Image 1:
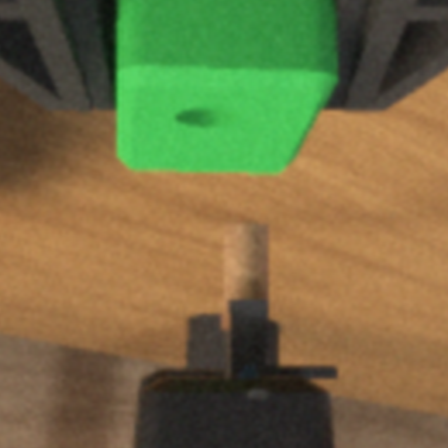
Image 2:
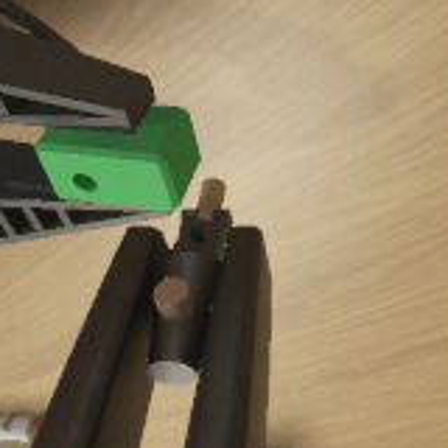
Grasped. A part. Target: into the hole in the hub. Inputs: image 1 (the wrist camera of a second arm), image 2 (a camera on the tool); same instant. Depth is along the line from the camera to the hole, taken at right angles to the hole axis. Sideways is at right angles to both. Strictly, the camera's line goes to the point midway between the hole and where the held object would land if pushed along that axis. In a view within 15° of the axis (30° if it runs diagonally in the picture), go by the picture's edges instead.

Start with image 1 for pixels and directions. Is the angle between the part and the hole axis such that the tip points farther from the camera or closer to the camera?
Closer
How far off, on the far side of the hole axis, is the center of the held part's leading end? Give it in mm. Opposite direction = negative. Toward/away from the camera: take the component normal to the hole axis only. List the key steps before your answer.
Image 1: tip at (246, 224), hole at (207, 117)
Image 2: tip at (214, 185), hole at (85, 182)
Let g be the gap along the axis, d the offset away from image 1's camera, and s the offset to the right in image 1
s ≈ 3.6 mm
In image 1 it looks 11.1 mm out along the axis: 0.96 g + 0.29 d - 0.01 s = 11.1
In image 2 it looks 21.2 mm across the axis (right is positive): 0.77 d - 0.64 s = 21.2
Solving: g = 2.4 mm, d = 30.5 mm
Answer: 30.5
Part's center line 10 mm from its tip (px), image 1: (245, 319)
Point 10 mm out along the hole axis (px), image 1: (207, 237)
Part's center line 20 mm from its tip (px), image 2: (196, 265)
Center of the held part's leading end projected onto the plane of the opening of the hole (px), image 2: (218, 176)
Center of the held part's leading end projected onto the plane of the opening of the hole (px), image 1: (246, 201)
